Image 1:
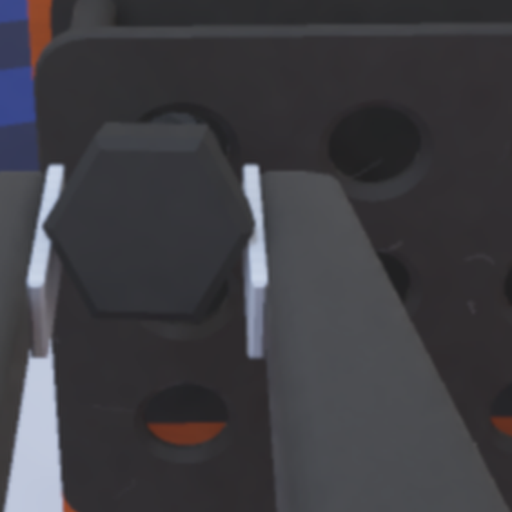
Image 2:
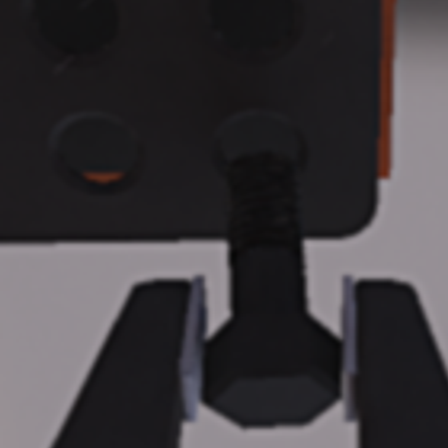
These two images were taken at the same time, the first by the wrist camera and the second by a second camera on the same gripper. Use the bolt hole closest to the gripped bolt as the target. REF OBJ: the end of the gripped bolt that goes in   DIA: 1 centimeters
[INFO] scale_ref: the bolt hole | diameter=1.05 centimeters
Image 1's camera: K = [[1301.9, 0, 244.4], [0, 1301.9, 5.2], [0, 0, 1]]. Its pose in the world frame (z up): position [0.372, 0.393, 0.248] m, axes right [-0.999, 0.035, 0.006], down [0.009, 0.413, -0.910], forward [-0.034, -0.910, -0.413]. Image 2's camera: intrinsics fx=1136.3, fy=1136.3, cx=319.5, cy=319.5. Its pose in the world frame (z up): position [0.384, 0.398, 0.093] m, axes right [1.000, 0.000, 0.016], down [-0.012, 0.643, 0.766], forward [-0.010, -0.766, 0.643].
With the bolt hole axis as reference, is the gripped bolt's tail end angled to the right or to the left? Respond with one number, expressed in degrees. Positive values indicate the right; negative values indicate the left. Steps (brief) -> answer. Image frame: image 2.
Tip at (262, 171)
30 mm back along its center line: (272, 375)
If it were straight, that would be at (251, 318)
The difference has a component of 26.0 px to the right
At about 8.7 px/mm, that's 26.0 / 8.7 = 3.0 mm
Its tail end leans asin(3.0 / 30) = 6° that way, so its tip points to the left
Final answer: 6
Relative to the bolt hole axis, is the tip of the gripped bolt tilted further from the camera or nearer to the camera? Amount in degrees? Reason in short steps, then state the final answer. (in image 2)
If it were straight, the gripped bolt would be seen about 33° from end-on
It's seen about 53° from end-on
Its tail end leans 53 - 33 = 20° further from the camera, so its tip points nearer to the camera
Final answer: Nearer, 20°
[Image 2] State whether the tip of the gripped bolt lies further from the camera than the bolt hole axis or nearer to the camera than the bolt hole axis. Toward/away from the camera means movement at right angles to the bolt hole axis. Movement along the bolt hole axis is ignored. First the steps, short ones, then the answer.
Image 2: tip at (262, 171), bolt hole at (259, 152)
Image 1: tip at (177, 156), bolt hole at (181, 154)
Let g be the gap along the axis, d the offset away from image 2's camera, and s the offset to the right in image 2
s ≈ 0.5 mm
In image 2 it looks 2.5 mm out along the axis: 0.53 g + 0.85 d = 2.5
In image 1 it looks 0.3 mm out along the axis: 0.51 g - 0.85 d - 0.07 s = 0.3
Solving: g = 2.7 mm, d = 1.2 mm
Final answer: Further
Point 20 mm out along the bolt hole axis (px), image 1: (180, 260)
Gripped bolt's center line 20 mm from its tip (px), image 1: (161, 196)
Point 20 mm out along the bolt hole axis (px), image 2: (252, 241)
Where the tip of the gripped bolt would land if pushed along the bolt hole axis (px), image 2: (262, 160)
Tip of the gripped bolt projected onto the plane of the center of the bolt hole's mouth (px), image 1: (178, 144)
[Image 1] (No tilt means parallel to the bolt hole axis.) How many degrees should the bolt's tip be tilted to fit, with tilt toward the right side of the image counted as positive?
-4°
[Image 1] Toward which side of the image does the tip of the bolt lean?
Right
